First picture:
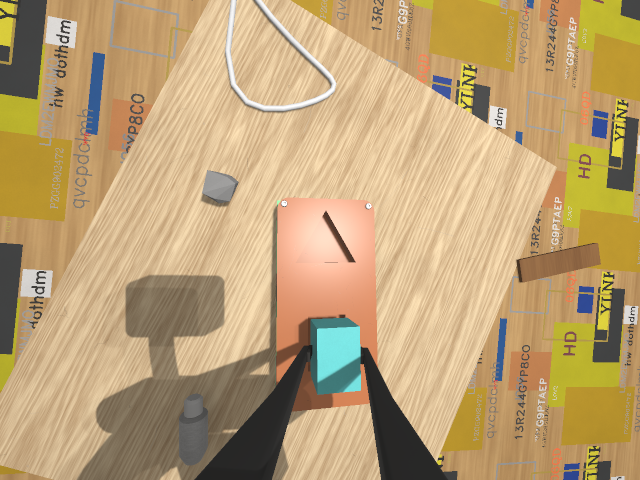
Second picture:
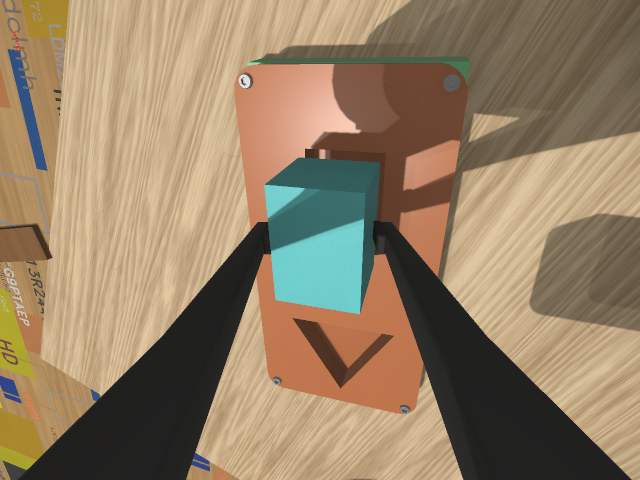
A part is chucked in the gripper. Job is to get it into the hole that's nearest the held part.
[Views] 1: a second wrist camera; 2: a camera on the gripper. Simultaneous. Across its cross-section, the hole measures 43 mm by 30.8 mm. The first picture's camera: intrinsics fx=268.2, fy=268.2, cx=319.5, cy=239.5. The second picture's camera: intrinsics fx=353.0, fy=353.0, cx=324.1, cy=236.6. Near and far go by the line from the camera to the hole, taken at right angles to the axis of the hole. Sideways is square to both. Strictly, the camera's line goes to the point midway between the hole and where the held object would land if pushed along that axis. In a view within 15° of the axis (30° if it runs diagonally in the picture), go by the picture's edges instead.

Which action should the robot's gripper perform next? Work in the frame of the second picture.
It's lined up and straight, so slide it straight in.

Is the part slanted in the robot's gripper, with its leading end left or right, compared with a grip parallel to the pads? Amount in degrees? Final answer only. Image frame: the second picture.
15° right

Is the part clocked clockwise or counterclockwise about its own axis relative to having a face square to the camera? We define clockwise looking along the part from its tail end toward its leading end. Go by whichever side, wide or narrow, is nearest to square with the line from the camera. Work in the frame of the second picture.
counterclockwise
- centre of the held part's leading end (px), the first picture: [329, 345]
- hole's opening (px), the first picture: [327, 342]
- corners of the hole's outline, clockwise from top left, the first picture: [307, 315], [345, 314], [345, 368], [308, 371]
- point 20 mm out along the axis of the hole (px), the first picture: [332, 350]
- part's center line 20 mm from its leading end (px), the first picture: [335, 354]
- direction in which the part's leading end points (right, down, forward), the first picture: [-0.18, 0.08, 0.98]
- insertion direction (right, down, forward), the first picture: [-0.17, 0.08, 0.98]
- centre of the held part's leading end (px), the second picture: [337, 214]
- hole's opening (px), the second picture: [343, 204]
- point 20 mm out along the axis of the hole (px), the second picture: [331, 225]
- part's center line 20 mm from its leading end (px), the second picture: [323, 238]
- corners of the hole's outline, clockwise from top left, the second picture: [304, 148], [385, 153], [378, 255], [308, 246]
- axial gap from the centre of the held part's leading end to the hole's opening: 0.96 cm
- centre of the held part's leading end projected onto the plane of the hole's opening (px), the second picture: [343, 204]
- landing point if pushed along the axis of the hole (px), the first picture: [327, 342]
